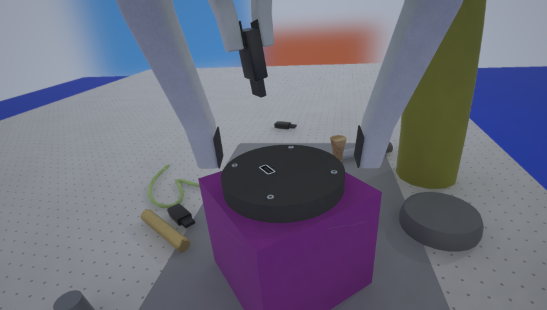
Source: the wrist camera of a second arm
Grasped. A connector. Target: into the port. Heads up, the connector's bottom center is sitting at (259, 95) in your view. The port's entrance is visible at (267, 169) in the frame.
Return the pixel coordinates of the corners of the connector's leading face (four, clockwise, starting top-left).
(252, 94), (257, 92), (266, 95), (260, 97)

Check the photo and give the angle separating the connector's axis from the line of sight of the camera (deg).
73.0°

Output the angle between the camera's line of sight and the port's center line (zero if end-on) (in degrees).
61.5°

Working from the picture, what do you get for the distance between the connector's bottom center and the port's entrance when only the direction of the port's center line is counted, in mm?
56.1 mm

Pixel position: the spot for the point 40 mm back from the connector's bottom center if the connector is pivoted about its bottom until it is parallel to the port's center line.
(253, 30)

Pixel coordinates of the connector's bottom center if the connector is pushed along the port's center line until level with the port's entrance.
(265, 168)

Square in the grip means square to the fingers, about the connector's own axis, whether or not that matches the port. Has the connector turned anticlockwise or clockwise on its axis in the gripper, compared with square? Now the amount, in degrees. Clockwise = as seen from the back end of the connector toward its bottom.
Anticlockwise, 0.5°

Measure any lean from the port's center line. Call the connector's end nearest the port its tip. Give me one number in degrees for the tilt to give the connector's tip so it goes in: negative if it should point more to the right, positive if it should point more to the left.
+5.8°

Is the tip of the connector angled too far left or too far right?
Too far right

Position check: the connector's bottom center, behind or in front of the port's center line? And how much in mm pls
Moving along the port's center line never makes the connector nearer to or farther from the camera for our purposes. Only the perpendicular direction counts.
Behind, 1.5 mm

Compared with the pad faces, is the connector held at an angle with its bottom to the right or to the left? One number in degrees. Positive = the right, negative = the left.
6.3
